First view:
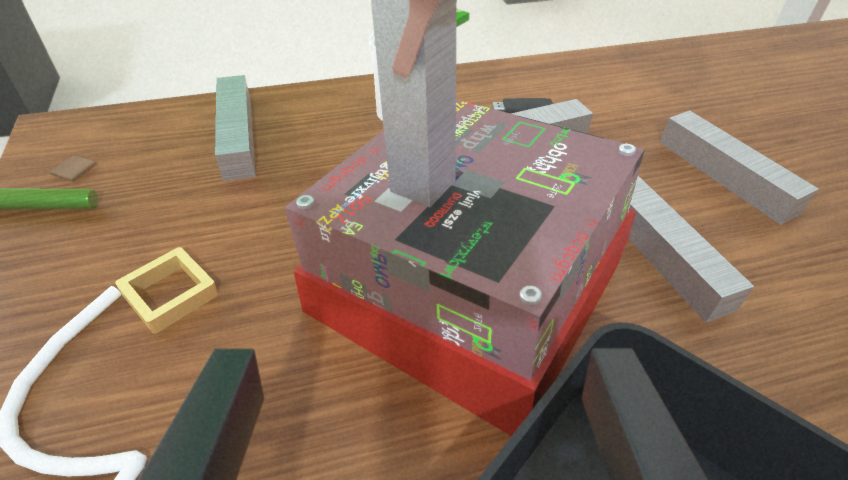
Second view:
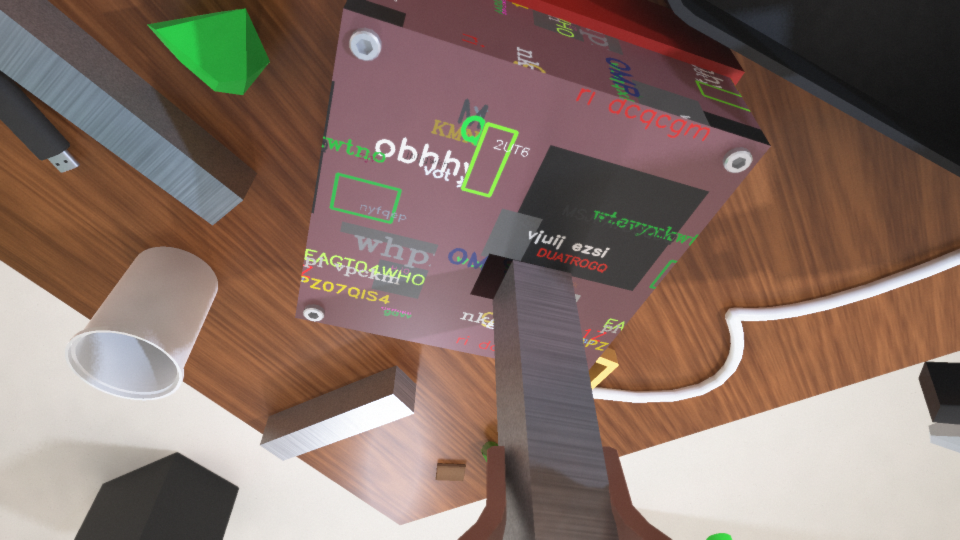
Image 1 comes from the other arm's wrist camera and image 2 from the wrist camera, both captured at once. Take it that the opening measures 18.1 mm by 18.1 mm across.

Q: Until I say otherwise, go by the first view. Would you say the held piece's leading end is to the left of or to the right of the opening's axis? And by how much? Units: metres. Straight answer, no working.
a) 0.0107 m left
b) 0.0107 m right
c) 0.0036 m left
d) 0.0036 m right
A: c
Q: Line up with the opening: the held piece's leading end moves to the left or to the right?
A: right
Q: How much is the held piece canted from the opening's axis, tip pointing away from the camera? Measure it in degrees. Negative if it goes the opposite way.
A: 2
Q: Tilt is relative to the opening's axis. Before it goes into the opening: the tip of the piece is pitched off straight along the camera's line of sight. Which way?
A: Away from the lens
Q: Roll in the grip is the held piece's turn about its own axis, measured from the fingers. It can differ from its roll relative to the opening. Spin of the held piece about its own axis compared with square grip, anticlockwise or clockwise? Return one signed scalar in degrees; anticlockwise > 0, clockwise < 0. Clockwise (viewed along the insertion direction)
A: -19
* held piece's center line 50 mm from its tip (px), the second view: (547, 443)
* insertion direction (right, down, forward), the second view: [0.01, -0.71, 0.70]
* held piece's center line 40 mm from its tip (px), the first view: (418, 89)
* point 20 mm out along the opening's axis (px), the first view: (429, 132)
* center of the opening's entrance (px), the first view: (431, 177)
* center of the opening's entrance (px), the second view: (508, 281)
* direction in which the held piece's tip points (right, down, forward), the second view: [-0.02, -0.69, 0.72]
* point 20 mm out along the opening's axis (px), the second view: (510, 336)
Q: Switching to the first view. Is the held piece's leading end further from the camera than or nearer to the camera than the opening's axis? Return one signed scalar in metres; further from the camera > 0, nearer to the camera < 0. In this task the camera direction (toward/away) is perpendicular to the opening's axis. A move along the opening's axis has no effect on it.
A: -0.0058
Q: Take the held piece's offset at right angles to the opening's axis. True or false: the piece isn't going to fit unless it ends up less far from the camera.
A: False
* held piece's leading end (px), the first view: (422, 186)
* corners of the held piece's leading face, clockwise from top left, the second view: (513, 259), (571, 273), (547, 312), (492, 300)
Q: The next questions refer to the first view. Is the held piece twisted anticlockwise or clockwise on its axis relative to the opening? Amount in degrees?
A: 0 deg
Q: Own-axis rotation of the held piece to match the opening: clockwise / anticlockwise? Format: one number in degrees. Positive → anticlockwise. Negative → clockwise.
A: 0
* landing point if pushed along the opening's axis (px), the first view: (423, 187)
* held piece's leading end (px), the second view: (530, 287)
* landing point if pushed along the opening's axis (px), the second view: (530, 285)
